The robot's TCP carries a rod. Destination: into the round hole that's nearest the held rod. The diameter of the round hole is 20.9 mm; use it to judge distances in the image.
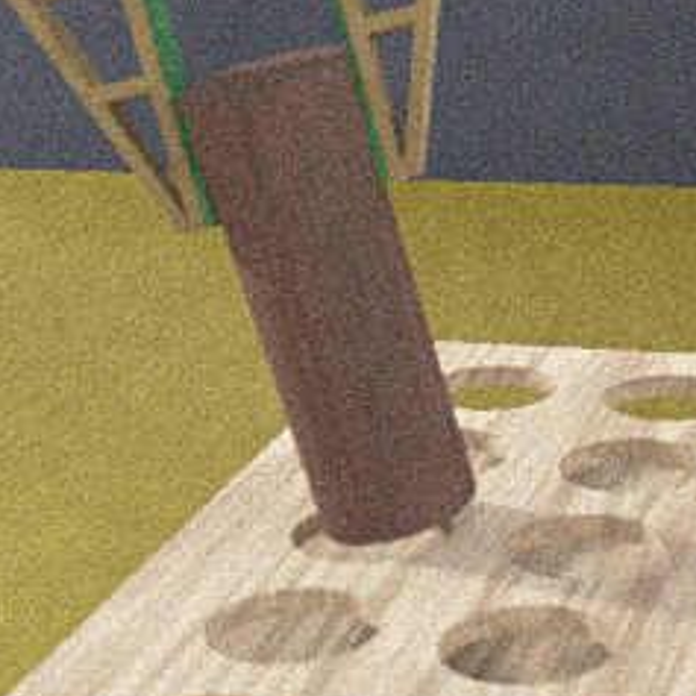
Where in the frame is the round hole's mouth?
(372, 530)

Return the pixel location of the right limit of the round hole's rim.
(453, 525)

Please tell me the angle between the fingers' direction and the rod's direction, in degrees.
14

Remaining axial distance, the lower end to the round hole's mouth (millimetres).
2.4 mm

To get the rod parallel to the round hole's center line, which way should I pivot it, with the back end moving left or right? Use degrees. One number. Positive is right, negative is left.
13

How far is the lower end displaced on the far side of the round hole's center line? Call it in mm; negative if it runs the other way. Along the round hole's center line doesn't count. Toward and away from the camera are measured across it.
1.4

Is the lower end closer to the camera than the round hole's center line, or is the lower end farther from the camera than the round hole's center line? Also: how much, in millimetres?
1.4 mm farther
